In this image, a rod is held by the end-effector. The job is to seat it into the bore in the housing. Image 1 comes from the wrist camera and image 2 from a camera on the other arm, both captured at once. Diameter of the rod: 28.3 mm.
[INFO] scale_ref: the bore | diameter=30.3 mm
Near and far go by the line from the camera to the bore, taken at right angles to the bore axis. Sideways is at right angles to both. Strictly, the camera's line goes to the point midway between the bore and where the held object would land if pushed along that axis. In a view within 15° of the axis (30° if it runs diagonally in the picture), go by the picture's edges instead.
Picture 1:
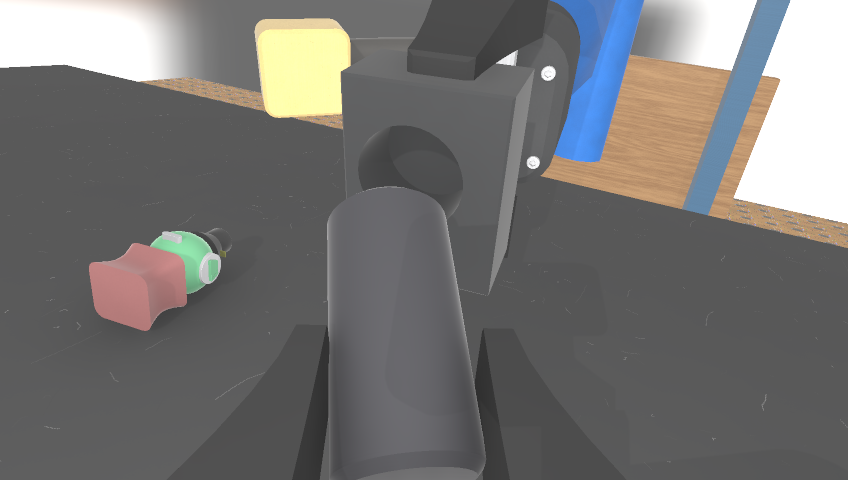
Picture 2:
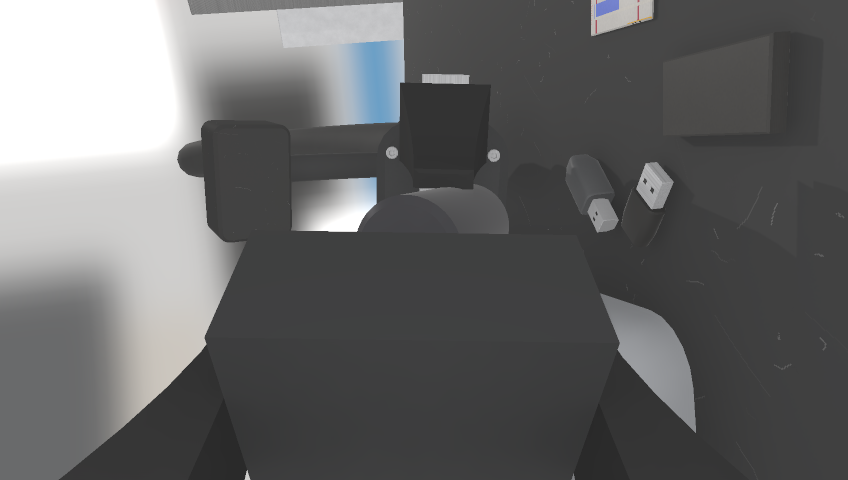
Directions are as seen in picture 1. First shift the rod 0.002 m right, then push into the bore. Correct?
No. That move goes the wrong way. Tilt the rod's tail end 33 deg left and 5 deg closer to the camera, pivoting on its leading end. Shift the rod 0.002 m left. Then slide it straight in.
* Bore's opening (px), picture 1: (409, 179)
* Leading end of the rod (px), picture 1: (386, 220)
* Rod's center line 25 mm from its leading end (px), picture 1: (394, 312)
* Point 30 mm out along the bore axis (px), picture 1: (362, 234)
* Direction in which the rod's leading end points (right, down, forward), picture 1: [-0.11, -0.82, 0.57]
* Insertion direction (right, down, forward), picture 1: [0.33, -0.52, 0.79]
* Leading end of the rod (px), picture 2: (403, 254)
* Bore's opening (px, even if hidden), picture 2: (396, 308)
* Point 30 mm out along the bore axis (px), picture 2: (400, 225)
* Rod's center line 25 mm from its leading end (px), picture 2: (437, 239)
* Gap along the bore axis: 0.020 m
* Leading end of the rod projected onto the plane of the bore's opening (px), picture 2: (401, 314)
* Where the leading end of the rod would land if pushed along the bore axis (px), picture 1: (415, 184)
